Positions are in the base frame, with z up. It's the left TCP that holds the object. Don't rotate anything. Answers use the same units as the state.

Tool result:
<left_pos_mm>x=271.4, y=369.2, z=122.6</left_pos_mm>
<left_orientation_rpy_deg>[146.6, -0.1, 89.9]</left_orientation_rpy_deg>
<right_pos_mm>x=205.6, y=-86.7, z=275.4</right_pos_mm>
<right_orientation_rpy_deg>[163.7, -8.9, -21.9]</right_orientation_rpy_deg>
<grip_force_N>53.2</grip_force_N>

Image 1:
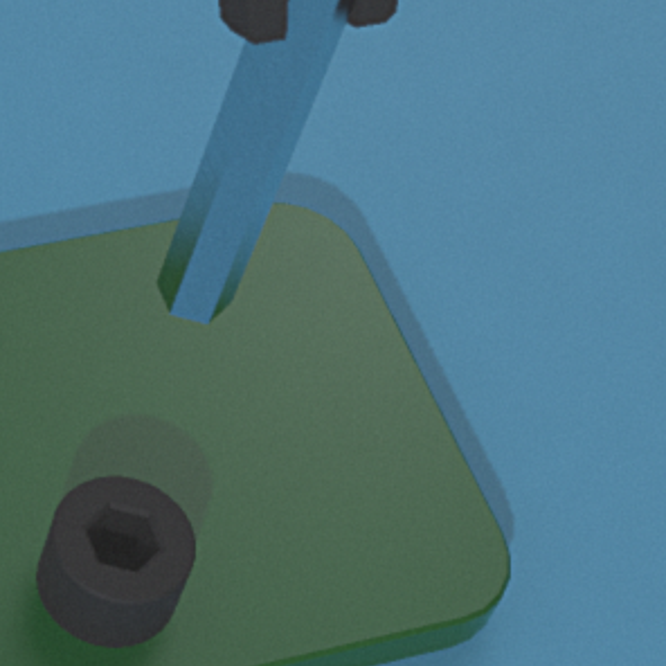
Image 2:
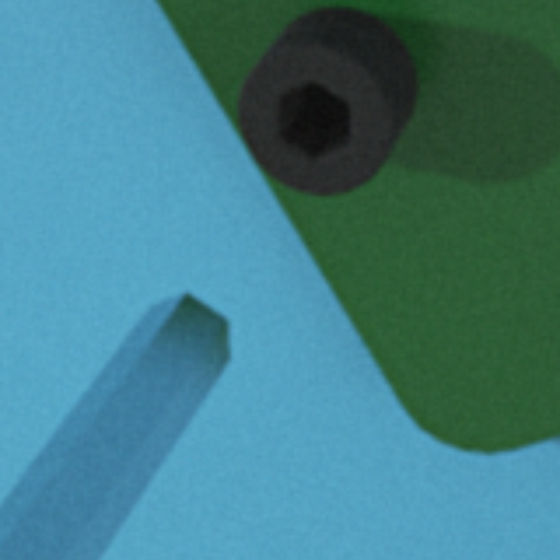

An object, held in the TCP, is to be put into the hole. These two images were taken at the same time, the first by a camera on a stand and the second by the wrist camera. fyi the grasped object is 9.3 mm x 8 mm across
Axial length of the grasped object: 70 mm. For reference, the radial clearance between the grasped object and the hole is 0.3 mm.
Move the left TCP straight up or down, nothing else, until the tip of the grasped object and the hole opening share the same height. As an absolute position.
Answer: x=271.4, y=369.2, z=72.7
